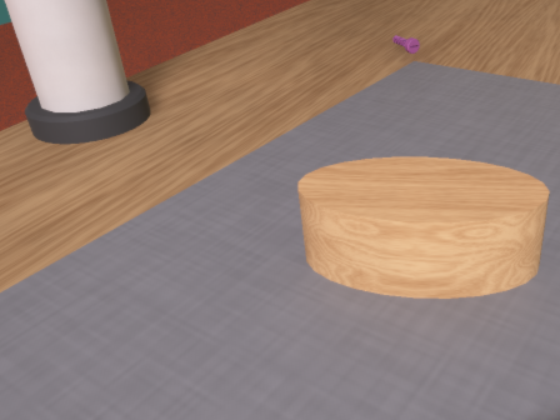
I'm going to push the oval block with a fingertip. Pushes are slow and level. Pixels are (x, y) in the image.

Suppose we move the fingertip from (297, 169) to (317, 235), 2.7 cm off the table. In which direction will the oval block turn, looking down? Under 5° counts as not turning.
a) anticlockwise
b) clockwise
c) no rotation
a
